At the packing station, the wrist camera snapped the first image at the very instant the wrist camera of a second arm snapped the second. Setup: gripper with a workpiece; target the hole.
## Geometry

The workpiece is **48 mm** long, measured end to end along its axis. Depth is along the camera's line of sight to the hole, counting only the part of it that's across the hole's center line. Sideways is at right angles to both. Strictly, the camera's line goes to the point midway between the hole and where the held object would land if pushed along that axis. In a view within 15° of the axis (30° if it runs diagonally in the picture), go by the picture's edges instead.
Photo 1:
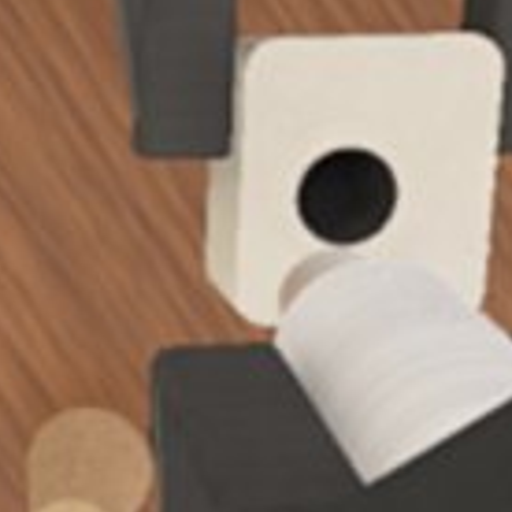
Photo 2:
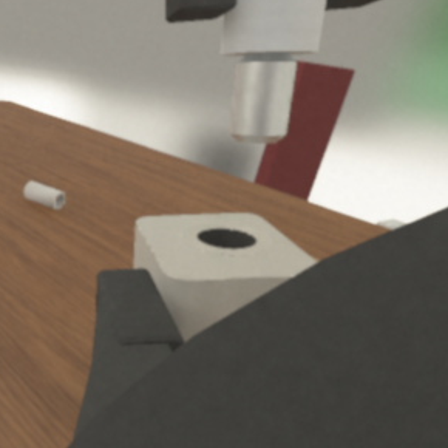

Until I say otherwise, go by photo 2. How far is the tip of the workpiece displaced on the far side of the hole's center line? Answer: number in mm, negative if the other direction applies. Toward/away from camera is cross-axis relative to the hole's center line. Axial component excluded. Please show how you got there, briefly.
Photo 2: tip at (255, 141), hole at (226, 238)
Photo 1: tip at (328, 295), hole at (346, 196)
Let g be the gap along the axis, d the offset away from photo 2's camera, and s the offset to the right in photo 2
s ≈ 2.6 mm
In photo 2 it looks 17.0 mm out along the axis: 0.93 g + 0.36 d - 0.01 s = 17.0
In photo 1 it looks 8.2 mm across the axis (down is positive): 1.0 d + 0.03 s = 8.2
Solving: g = 15.2 mm, d = 8.1 mm
Answer: +8.1
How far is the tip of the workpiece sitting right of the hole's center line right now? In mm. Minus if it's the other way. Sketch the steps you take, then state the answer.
Tip at (255, 141), hole at (226, 238)
Gap along the axis ≈ 15.1 mm
Pushed straight in, it lands at (244, 224)
Its miss has a component of 15.8 px right
Scale that way ≈ 6.01 px/mm
Offset = 15.8 / 6.01 = 2.6 mm
Answer: +2.6
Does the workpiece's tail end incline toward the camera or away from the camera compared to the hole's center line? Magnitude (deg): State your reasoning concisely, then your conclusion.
If it were straight, the workpiece would be seen about 79° from end-on
It's seen about 85° from end-on
Its tail end leans 85 - 79 = 6° away from the camera, so its tip points toward the camera
Answer: away, 6 deg
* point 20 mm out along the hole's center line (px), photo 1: (419, 228)
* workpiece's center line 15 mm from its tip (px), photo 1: (375, 355)
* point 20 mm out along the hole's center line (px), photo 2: (241, 119)
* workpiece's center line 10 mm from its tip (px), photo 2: (263, 79)
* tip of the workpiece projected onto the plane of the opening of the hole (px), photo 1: (285, 263)
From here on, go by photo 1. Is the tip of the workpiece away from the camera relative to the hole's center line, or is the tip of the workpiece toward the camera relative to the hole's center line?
toward
